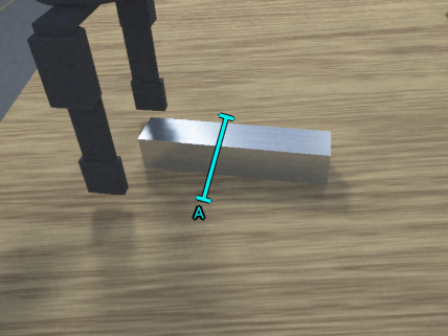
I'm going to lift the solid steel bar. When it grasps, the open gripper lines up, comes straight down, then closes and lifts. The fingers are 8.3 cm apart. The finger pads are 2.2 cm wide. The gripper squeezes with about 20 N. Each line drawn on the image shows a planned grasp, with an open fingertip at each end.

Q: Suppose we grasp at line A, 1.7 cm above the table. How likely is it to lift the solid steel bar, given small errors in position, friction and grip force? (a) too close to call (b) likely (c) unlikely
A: b
